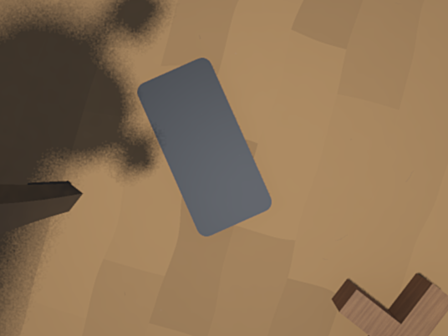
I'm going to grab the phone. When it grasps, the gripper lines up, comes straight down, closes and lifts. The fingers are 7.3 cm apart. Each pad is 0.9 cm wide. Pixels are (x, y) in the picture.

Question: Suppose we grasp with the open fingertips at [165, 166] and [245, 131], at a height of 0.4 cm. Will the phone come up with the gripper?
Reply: Yes
